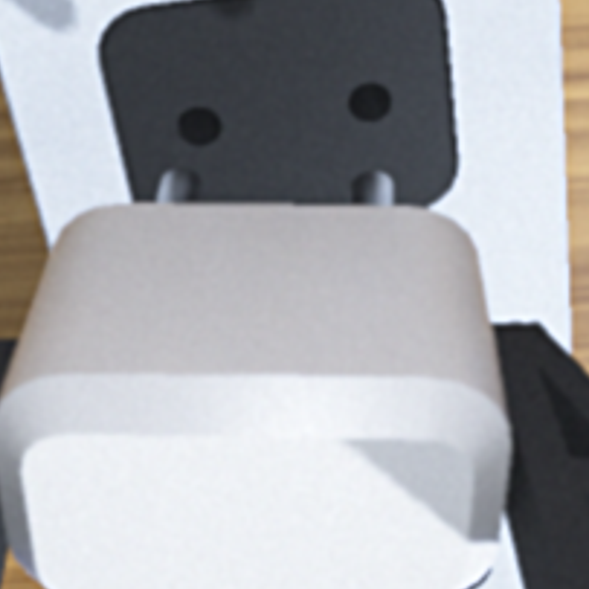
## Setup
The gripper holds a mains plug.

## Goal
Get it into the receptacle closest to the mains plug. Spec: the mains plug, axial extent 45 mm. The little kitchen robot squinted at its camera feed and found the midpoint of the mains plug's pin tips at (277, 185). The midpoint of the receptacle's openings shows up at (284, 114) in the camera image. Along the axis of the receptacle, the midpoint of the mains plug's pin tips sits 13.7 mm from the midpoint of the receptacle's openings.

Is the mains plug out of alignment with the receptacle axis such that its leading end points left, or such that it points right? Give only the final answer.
Right
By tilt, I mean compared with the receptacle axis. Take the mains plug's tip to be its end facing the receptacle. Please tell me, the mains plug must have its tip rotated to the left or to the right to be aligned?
To the left.
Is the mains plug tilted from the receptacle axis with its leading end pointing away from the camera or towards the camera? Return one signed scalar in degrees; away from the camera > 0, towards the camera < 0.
-0.7
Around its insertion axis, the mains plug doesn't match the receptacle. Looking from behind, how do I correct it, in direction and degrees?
Counter-clockwise by 7.6°
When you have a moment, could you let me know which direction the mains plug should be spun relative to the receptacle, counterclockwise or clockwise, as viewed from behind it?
Counterclockwise
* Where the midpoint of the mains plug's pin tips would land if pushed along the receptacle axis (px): (274, 121)
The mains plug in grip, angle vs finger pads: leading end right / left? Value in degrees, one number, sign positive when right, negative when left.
4.1
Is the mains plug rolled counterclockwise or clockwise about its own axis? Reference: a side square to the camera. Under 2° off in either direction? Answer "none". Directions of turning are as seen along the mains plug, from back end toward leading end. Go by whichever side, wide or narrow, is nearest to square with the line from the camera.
Counterclockwise
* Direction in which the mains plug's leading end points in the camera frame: [0.00, -0.50, 0.87]
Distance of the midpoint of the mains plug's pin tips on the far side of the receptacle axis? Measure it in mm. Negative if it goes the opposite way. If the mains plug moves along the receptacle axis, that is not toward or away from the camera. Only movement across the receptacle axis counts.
0.8
